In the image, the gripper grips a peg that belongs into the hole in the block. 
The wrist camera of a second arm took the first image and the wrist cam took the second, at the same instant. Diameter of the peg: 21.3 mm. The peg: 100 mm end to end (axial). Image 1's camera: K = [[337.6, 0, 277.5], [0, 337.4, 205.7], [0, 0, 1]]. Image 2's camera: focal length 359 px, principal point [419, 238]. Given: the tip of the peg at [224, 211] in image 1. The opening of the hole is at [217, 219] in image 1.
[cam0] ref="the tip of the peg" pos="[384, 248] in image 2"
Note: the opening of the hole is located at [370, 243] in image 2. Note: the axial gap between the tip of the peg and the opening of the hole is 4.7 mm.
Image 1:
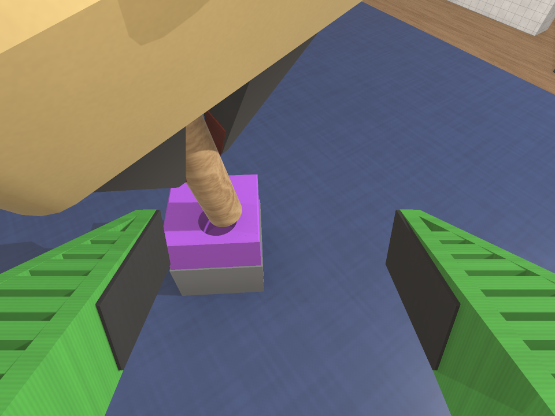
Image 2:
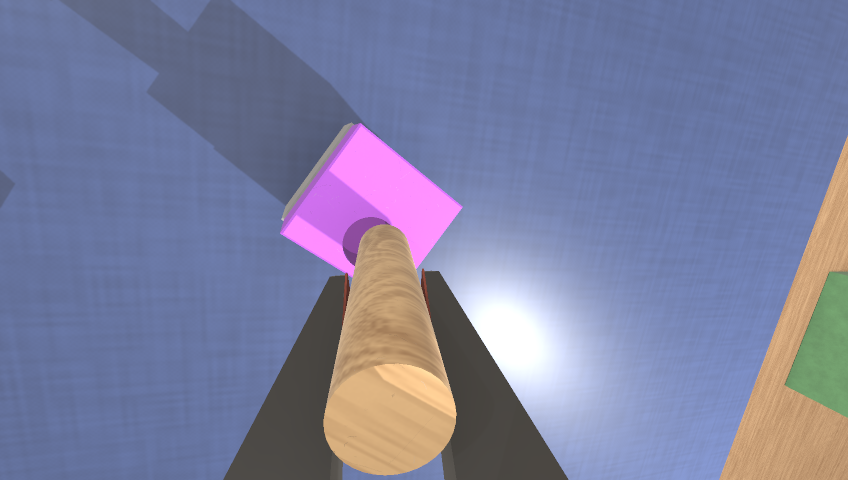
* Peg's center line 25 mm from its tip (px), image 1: [212, 188]
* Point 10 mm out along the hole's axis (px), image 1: [215, 209]
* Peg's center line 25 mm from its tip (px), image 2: [385, 267]
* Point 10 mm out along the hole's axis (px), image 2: [374, 250]
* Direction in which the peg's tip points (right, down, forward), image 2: [-0.11, -0.25, 0.96]
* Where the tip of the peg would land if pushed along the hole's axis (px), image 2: [382, 245]
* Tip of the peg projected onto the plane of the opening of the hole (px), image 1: [225, 216]

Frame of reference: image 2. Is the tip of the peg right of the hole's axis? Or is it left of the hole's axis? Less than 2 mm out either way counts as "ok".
Right

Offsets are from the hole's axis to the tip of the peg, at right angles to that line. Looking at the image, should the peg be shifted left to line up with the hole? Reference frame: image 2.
Yes

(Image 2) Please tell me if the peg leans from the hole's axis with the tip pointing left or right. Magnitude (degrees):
10.6° right

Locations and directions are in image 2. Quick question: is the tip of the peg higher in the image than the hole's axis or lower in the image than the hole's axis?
Lower

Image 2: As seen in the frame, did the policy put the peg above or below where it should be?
Below

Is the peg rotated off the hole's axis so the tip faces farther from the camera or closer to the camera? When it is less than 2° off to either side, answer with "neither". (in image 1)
Farther

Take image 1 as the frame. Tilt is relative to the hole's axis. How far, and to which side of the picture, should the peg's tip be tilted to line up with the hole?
9.7° to the left

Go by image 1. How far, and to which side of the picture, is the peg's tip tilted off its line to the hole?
9.7° to the right
